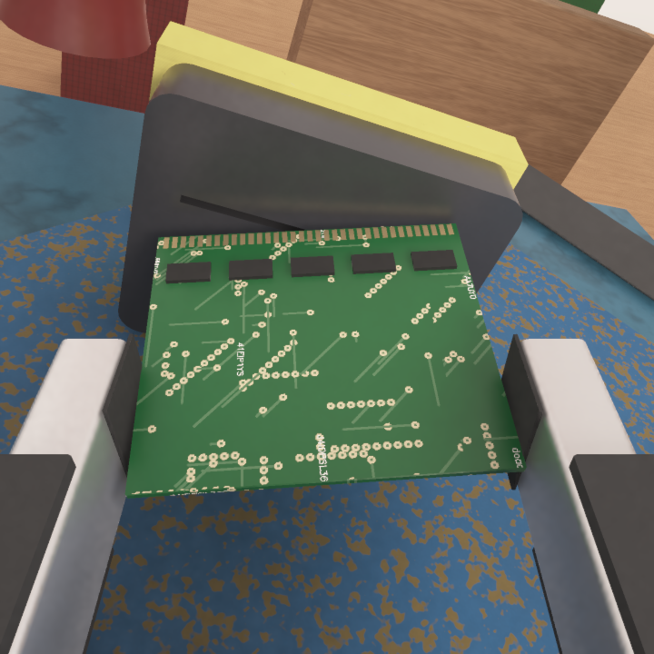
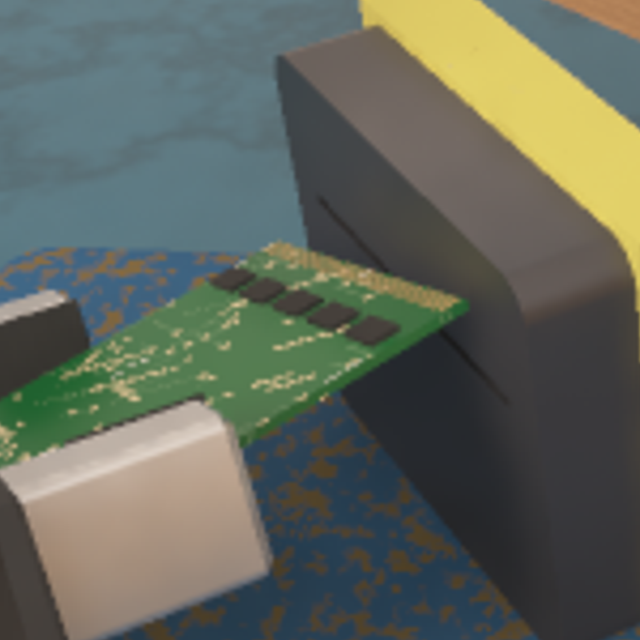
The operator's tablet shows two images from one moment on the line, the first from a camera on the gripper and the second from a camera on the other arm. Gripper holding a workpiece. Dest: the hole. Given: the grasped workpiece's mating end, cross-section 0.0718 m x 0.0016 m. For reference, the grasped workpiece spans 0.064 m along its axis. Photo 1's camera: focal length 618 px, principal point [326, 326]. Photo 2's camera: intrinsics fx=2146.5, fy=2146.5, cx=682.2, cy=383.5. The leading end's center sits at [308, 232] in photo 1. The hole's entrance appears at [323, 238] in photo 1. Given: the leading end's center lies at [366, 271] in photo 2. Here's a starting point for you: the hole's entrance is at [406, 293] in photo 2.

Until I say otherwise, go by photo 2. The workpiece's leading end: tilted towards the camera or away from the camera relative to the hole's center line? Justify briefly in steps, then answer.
If it were straight, the workpiece would be seen about 74° from end-on
It's seen about 73° from end-on
Its tail end leans 74 - 73 = 1° towards the camera, so its leading end points away from the camera
Final answer: Away
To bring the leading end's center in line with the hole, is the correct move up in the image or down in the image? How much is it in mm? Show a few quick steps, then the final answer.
Leading end at [366, 271], hole at [406, 293]
Gap along the axis ≈ 4.3 mm
Pushed straight in, it lands at [391, 262]
Its miss has a component of 34.4 px up in the image
Scale that way ≈ 6.29 px/mm
Offset = 34.4 / 6.29 = 5.5 mm
Final answer: 5.5 mm down
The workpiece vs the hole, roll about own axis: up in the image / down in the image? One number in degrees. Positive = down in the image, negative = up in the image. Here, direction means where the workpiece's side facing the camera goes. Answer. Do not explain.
-18
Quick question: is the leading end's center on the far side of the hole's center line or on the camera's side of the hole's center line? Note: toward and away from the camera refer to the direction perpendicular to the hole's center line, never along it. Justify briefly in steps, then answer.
Photo 2: leading end at [366, 271], hole at [406, 293]
Photo 1: leading end at [308, 232], hole at [323, 238]
Let g be the gap along the axis, d the offset away from photo 2's camera, and s the offset downward in photo 2
s ≈ -5.5 mm
In photo 2 it looks 4.7 mm out along the axis: 0.96 g + 0.29 d = 4.7
In photo 1 it looks -3.5 mm across the axis (right is positive): -0.96 d + 0.29 s = -3.5
Solving: g = 4.3 mm, d = 2.0 mm
Final answer: Far side
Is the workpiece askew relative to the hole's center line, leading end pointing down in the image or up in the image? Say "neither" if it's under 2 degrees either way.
Up
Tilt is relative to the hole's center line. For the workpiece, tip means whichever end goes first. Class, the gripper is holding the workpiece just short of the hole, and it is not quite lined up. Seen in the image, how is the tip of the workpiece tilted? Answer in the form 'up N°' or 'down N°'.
up 11°
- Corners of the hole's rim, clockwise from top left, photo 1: [185, 196], [450, 270], [447, 276], [183, 203]
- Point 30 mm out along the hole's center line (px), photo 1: [321, 317]
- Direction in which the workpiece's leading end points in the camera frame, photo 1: [-0.07, -0.79, 0.61]
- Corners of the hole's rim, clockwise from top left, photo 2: [319, 194], [506, 396], [507, 407], [321, 204]
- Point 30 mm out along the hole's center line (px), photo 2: [230, 357]
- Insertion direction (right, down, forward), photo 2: [0.86, -0.34, 0.38]
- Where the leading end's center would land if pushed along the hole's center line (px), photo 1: [309, 222]
